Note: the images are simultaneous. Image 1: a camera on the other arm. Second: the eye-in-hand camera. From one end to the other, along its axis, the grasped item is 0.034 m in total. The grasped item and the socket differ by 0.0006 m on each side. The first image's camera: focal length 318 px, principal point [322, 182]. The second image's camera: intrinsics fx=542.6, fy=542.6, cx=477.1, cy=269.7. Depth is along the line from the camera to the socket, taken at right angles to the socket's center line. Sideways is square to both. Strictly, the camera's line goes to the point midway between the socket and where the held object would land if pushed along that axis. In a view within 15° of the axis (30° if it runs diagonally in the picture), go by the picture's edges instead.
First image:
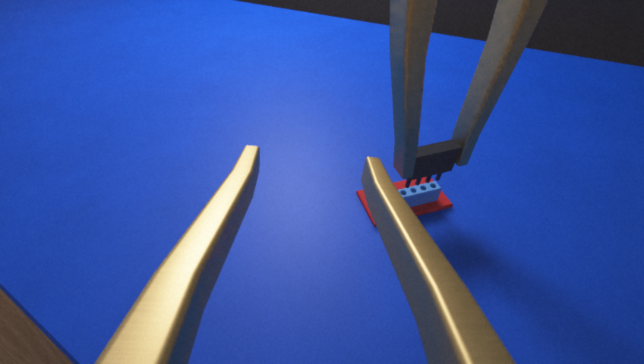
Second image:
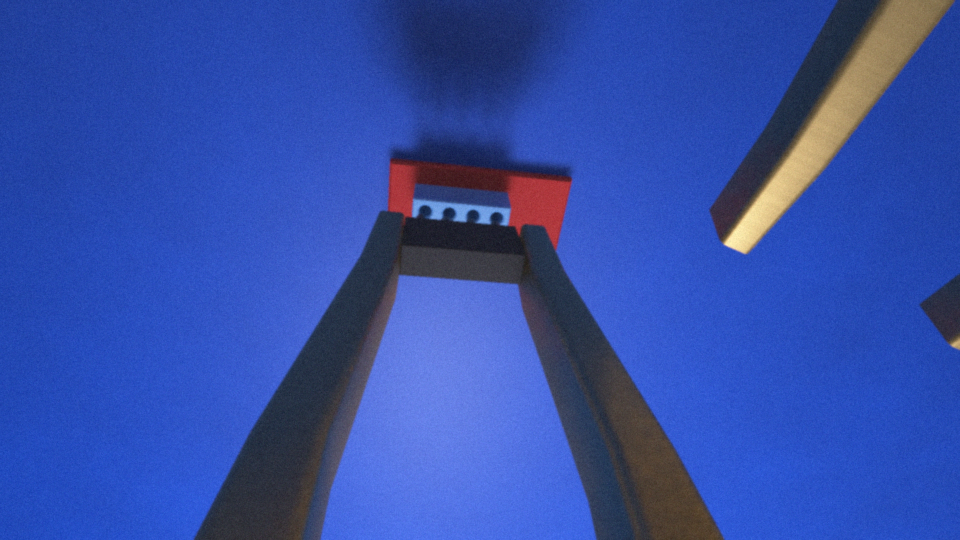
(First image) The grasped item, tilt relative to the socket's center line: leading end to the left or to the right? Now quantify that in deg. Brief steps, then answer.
Leading end at [422, 182]
30 mm back along its center line: [433, 152]
If it were straight, that would be at [431, 149]
The difference has a component of 3.1 px to the right
At about 1.62 px/mm, that's 3.1 / 1.62 = 1.9 mm
Its back end leans asin(1.9 / 30) = 4° that way, so its leading end points to the left
So: 4° left

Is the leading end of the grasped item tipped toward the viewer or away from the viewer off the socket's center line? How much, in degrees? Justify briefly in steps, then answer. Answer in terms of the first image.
If it were straight, the grasped item would be seen about 48° from end-on
It's seen about 43° from end-on
Its back end leans 48 - 43 = 5° toward the viewer, so its leading end points away from the viewer
So: 5° away
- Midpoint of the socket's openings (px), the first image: [418, 189]
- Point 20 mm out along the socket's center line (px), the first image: [424, 168]
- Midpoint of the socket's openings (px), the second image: [461, 214]
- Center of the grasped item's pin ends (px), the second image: [458, 221]
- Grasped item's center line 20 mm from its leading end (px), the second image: [460, 245]
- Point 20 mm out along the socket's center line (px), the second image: [462, 243]
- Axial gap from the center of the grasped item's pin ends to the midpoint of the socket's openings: 6.7 mm
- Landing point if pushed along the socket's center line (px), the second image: [457, 213]
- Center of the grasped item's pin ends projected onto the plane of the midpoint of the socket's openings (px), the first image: [420, 189]
